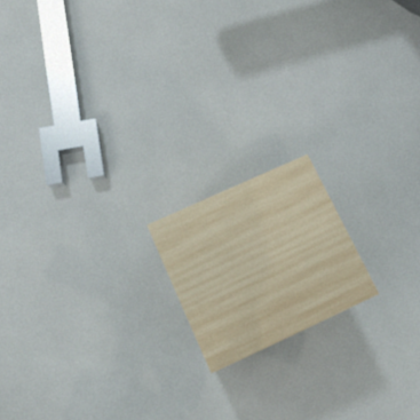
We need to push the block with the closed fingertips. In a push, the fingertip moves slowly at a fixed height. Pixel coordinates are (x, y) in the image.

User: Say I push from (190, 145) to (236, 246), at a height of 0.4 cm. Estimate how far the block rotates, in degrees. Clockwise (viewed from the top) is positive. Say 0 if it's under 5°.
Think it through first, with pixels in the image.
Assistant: In the image, it goes mostly down.
The center of mass is at (251, 262). Projected to the push's height, it's at (245, 265).
The push's line passes through the center of mass.
Pushing down, through the center of mass, slides it with almost no turn.
Answer: 0
